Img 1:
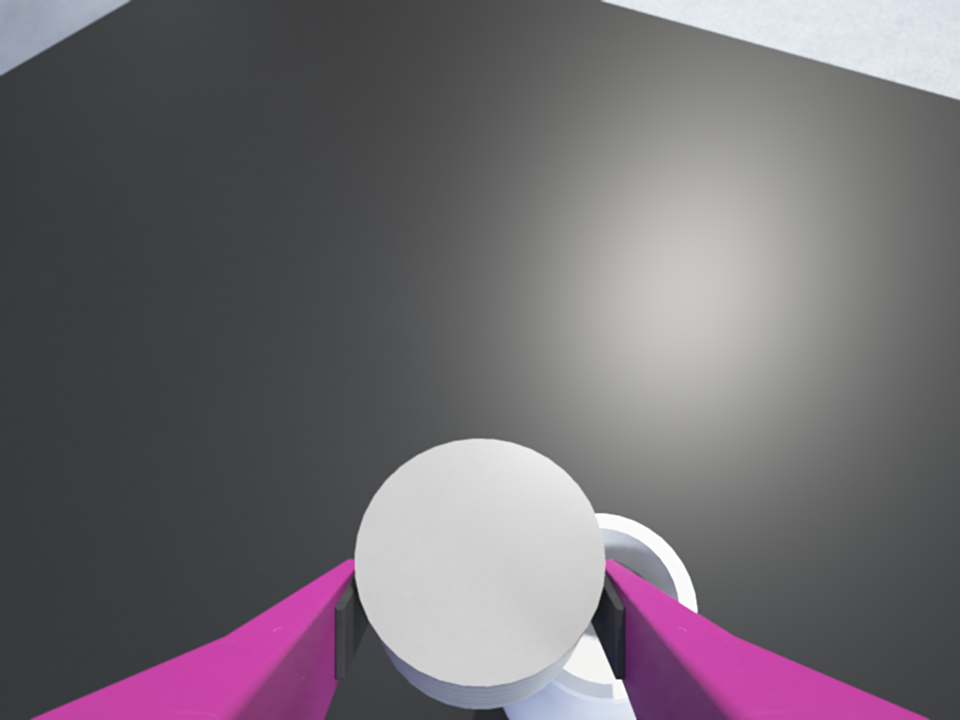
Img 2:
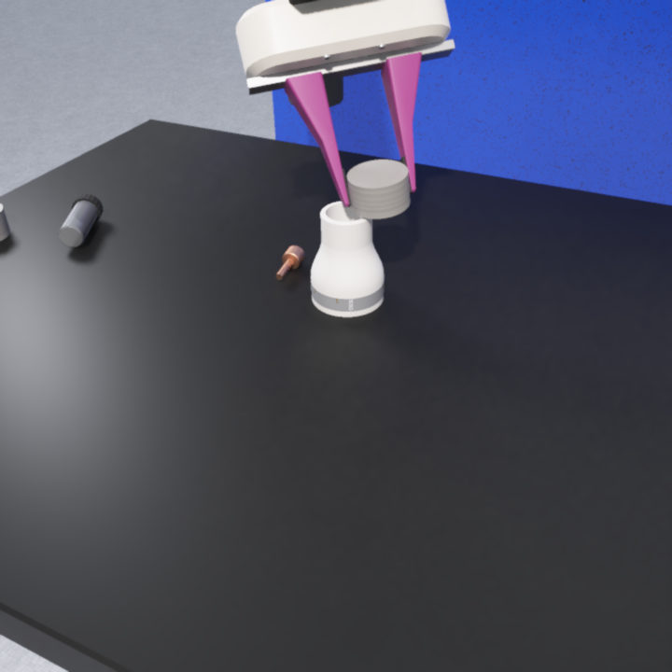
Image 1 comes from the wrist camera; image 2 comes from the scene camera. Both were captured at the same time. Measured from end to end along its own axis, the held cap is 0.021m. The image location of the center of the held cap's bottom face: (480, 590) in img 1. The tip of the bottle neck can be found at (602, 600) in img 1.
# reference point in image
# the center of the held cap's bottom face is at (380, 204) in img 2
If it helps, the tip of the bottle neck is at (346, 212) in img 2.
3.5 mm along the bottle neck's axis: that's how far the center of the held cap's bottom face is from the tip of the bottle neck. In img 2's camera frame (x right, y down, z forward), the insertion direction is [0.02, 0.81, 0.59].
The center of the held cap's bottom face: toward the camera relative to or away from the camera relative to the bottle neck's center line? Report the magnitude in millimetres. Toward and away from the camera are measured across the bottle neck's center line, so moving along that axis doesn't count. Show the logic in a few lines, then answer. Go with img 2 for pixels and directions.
Img 2: bottom at (380, 204), bottle neck at (346, 212)
Img 1: bottom at (480, 590), bottle neck at (602, 600)
Let g be the gap along the axis, d the offset away from img 2's camera, and s the offset to the right in img 2
s ≈ 21.3 mm
In img 2 it looks 4.5 mm out along the axis: 0.9 g + 0.44 d - 0.01 s = 4.5
In img 1 it looks -4.0 mm out along the axis: 0.25 g - 0.97 d - 0.06 s = -4.0
Solving: g = 3.4 mm, d = 3.7 mm
Answer: away, 3.7 mm

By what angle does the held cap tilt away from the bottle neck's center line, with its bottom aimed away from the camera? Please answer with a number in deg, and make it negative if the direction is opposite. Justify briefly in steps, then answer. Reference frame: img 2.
If it were straight, the held cap would be seen about 64° from end-on
It's seen about 61° from end-on
Its tail end leans 64 - 61 = 3° toward the camera, so its bottom points away from the camera
Answer: +3

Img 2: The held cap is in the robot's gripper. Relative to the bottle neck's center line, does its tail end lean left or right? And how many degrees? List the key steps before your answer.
Bottom at (380, 204)
20 mm back along its center line: (377, 175)
If it were straight, that would be at (380, 174)
The difference has a component of 3.1 px left
At about 1.62 px/mm, that's 3.1 / 1.62 = 1.9 mm
Its tail end leans asin(1.9 / 20) = 5° that way, so its bottom points right
Answer: left, 5°
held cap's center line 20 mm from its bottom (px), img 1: (480, 551)
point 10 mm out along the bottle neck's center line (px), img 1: (605, 585)
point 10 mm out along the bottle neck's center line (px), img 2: (346, 197)
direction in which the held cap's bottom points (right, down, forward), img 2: [0.12, 0.78, 0.62]
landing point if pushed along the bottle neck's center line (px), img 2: (380, 209)
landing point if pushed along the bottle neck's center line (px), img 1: (481, 595)
